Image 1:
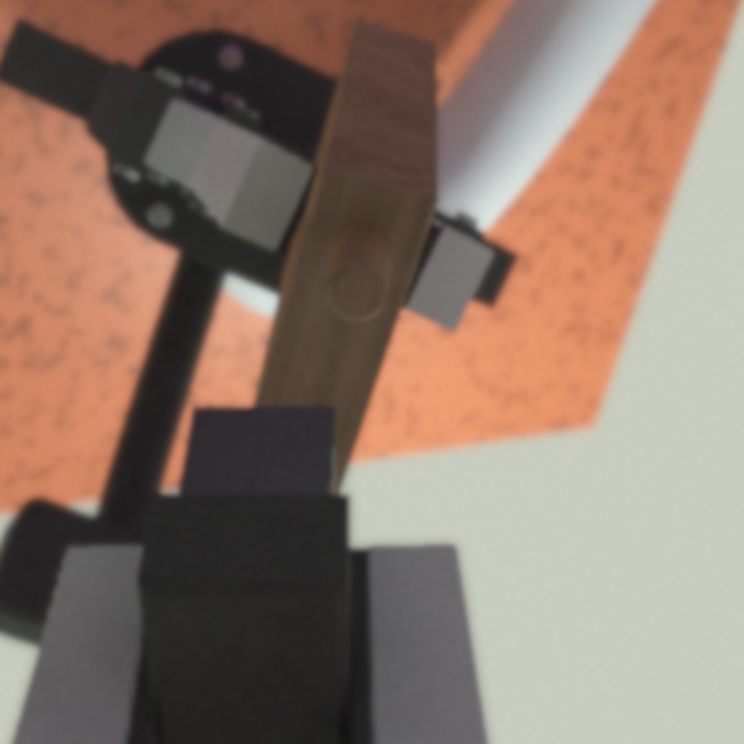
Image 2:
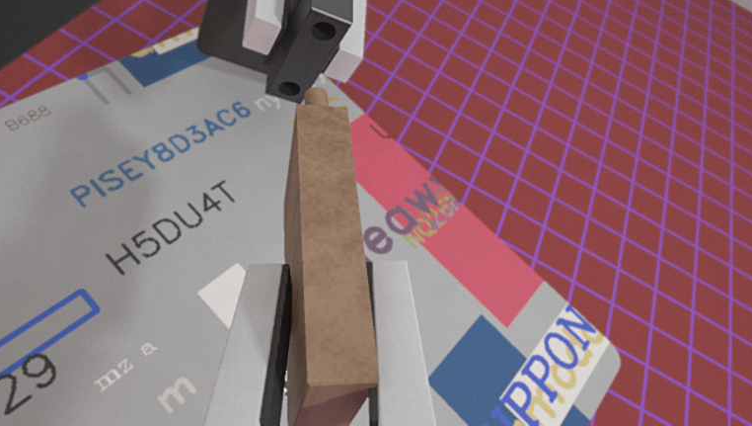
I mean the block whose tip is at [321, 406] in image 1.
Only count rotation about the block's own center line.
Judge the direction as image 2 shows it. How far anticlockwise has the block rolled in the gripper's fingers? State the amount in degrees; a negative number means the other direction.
-11

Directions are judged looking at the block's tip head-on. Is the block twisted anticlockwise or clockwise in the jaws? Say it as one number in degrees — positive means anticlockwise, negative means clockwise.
11

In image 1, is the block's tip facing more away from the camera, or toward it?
toward

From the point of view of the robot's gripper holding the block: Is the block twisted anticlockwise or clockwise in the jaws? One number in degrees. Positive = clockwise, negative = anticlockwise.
11
